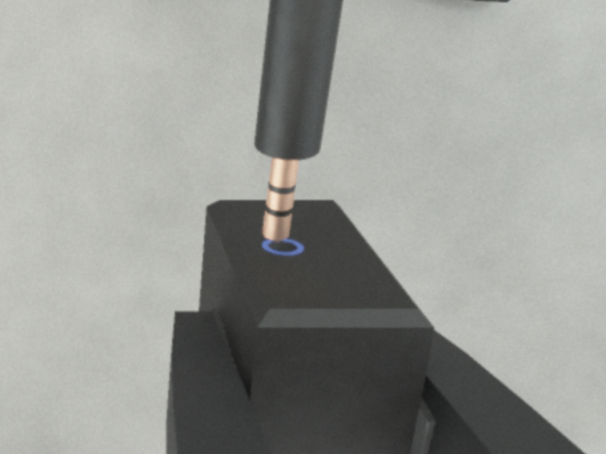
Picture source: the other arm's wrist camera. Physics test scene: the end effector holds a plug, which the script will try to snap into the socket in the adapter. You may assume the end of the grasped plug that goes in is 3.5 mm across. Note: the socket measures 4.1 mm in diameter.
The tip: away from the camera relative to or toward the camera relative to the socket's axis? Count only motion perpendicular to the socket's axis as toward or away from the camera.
toward
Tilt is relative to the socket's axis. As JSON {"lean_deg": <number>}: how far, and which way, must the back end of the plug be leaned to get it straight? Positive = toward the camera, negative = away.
{"lean_deg": -9}
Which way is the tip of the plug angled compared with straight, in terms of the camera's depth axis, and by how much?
Away from the camera, 9°
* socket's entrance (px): (282, 246)
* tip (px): (275, 236)
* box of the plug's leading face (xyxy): [266, 231, 284, 241]
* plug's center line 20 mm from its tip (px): (292, 102)
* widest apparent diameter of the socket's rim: 29 px
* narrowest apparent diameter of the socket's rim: 11 px
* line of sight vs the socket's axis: 67°
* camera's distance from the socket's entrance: 13.5 cm
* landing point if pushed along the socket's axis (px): (273, 252)
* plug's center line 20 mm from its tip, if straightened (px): (290, 93)
